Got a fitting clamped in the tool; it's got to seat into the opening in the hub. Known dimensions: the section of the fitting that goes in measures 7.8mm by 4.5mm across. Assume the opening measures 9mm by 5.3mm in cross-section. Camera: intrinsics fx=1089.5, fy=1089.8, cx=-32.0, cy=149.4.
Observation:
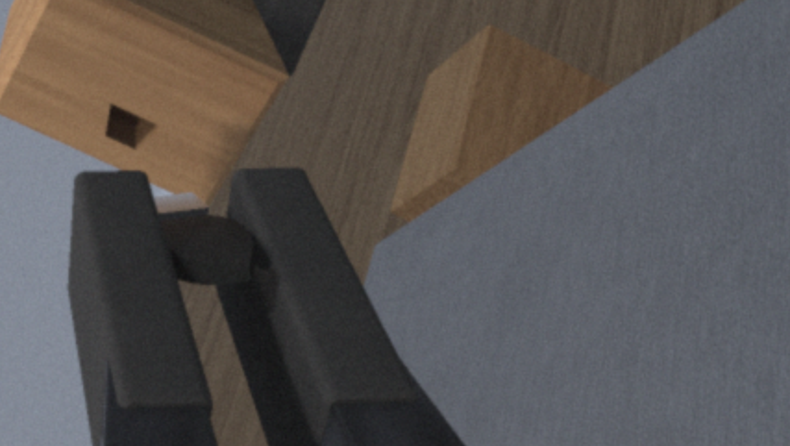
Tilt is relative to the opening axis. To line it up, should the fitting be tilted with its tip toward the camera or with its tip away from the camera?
Tilt it 15° with its tip toward the camera.

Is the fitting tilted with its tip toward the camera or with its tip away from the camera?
It's tilted 15° with its tip away from the camera.

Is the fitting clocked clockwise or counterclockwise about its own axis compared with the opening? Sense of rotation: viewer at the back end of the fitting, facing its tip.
Counterclockwise

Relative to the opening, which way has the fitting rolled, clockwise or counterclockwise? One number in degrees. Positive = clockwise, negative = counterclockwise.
-32

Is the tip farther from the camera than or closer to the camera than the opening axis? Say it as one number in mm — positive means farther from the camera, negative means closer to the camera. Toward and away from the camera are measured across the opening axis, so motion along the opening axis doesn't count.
5.0

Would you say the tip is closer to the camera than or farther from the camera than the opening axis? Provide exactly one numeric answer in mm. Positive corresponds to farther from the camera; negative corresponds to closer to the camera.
5.0

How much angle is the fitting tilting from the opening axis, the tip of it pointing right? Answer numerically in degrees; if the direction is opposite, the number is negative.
-8

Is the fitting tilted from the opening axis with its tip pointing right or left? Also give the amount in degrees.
Left, 8°
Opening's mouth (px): (128, 129)
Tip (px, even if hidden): (164, 209)
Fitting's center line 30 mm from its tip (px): (211, 257)
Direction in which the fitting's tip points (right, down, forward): [0.00, -0.13, 0.99]

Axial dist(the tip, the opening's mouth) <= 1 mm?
No
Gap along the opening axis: 18.9 mm
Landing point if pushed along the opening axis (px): (157, 155)
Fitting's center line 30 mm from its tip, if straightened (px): (178, 323)
